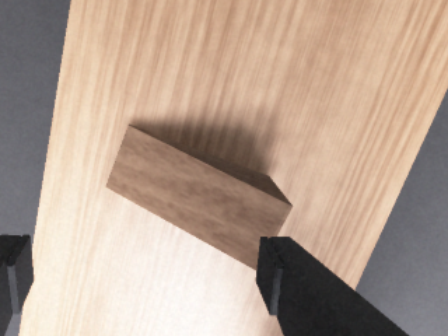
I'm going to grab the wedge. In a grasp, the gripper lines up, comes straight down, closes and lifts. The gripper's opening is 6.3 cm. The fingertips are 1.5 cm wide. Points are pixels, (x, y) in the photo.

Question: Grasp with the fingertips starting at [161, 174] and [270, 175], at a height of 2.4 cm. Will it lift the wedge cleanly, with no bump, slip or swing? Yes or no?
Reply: No
